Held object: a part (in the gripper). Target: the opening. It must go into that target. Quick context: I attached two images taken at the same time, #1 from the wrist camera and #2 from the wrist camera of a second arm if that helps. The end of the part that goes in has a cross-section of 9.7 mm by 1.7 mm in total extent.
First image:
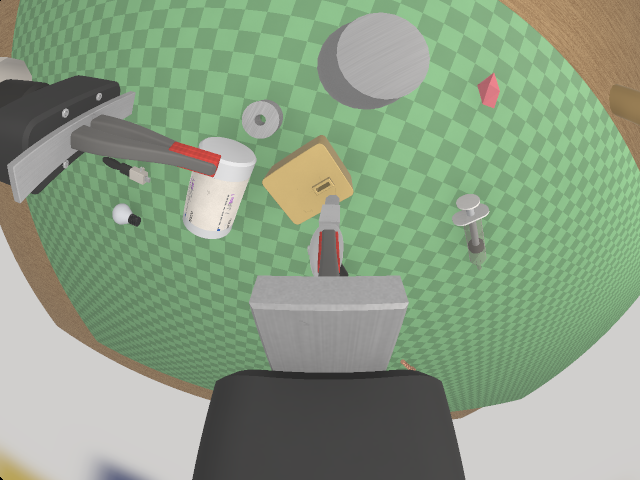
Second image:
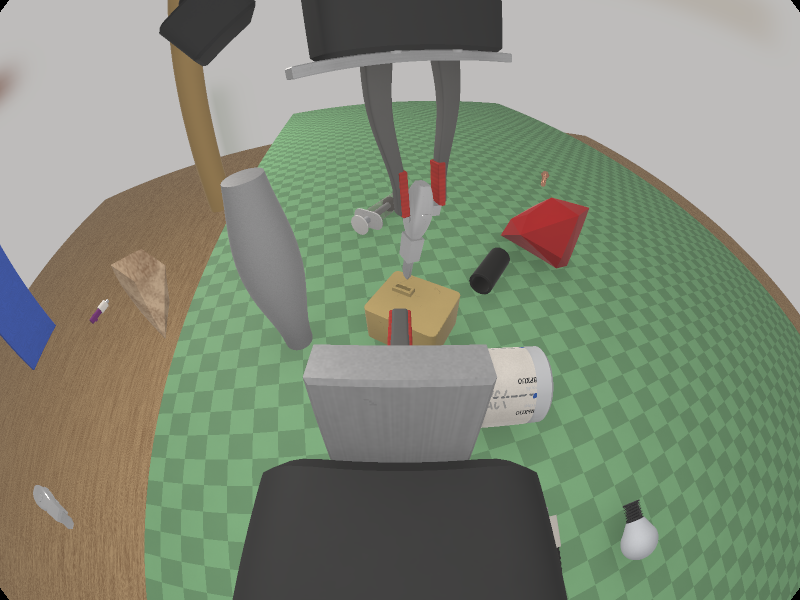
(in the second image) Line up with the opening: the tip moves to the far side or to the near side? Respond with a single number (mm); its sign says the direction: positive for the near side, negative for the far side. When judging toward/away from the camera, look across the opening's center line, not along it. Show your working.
The second image: tip at [405, 277], opening at [403, 287]
The first image: tip at [333, 195], opening at [322, 187]
Let g be the gap along the axis, d the offset away from the second image's camera, and s the offset to the right in the second image
s ≈ 1.6 mm
In the second image it looks 7.1 mm out along the axis: 0.73 g + 0.68 d = 7.1
In the first image it looks 8.0 mm across the axis (right is positive): 0.93 d - 0.37 s = 8.0
Solving: g = 1.1 mm, d = 9.2 mm
Final answer: 9.2
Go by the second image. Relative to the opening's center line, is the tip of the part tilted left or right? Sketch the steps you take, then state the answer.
Tip at [405, 277]
50 mm back along its center line: [416, 218]
If it were straight, that would be at [404, 218]
The difference has a component of 11.5 px right
At about 1.58 px/mm, that's 11.5 / 1.58 = 7.3 mm
Its rear end leans asin(7.3 / 50) = 8° that way, so its tip points left
Final answer: left
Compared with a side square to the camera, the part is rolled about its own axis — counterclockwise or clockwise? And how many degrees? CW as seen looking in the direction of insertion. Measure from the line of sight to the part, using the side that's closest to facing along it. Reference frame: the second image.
36° counterclockwise
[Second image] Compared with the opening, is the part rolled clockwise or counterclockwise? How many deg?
32° clockwise
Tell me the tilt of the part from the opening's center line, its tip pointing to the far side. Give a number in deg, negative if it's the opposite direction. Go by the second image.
-1
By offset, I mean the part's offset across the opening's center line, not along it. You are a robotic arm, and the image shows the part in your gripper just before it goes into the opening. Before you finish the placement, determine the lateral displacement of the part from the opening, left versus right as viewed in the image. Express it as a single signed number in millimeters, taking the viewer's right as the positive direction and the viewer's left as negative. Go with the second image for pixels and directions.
+1.6 mm
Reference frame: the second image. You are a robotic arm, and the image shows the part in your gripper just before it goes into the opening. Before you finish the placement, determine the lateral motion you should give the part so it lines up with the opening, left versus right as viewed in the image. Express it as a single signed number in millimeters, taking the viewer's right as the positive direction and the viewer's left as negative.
-1.6 mm
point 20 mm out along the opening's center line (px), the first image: [321, 199]
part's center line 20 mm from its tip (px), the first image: [331, 211]
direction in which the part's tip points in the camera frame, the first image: [0.08, -0.68, 0.73]
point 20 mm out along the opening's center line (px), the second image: [403, 265]
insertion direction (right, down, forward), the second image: [0.02, 0.70, 0.71]
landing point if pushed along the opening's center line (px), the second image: [405, 278]
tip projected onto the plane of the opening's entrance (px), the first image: [333, 194]
